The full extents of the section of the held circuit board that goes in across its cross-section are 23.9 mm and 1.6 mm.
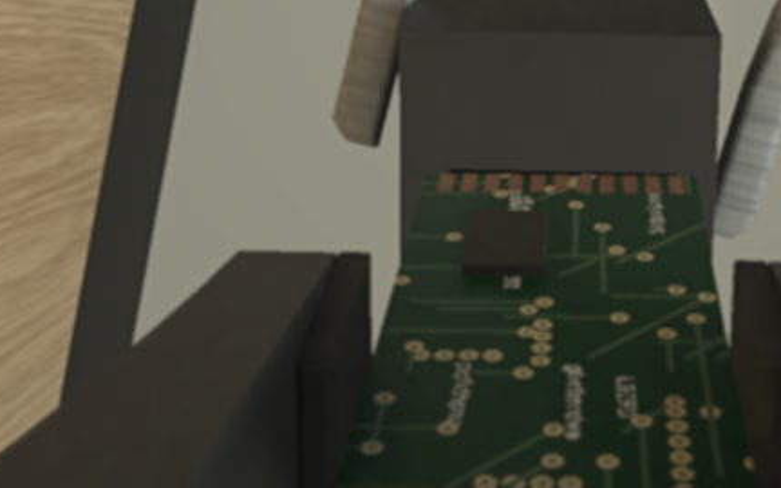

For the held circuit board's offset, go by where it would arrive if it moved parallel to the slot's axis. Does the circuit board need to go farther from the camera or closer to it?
Farther from the camera, by 7.8 mm.
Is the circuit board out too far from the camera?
No
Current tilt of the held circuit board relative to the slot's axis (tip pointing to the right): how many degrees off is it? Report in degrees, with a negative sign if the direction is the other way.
1
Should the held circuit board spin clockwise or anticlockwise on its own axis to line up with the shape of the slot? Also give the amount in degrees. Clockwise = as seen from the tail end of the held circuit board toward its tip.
Clockwise, 1 deg
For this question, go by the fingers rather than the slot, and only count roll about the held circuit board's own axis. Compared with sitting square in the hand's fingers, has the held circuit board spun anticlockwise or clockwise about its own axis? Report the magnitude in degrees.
Anticlockwise, 1 deg
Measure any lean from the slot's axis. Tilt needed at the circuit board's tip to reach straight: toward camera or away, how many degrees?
Away, 2°
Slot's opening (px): (560, 180)
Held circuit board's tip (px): (560, 182)
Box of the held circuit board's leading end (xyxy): [426, 172, 695, 191]
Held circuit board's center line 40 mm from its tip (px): (547, 442)
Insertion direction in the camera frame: [0.01, -0.19, 0.98]
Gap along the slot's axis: 21.4 mm
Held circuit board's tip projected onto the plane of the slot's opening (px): (561, 109)
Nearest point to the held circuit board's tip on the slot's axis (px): (560, 264)
